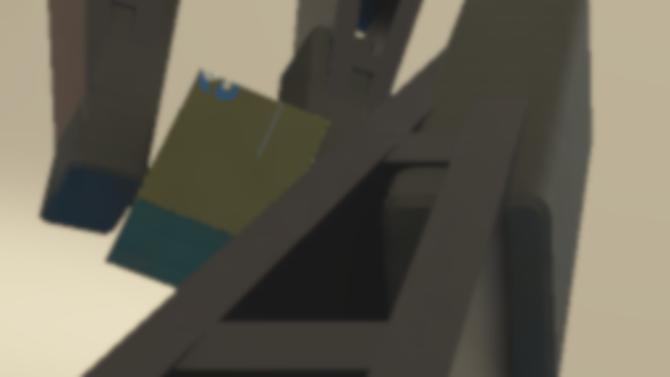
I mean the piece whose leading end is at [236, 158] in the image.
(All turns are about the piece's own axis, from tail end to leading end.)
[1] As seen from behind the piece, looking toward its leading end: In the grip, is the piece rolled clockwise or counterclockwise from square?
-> counterclockwise
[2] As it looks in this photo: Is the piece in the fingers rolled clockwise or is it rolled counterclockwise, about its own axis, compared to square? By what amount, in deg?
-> clockwise, 11°
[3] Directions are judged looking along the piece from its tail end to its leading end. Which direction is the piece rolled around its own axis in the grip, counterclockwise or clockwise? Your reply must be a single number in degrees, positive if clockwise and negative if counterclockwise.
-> -11
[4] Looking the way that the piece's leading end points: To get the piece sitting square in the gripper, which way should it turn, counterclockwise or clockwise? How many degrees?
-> clockwise, 11°
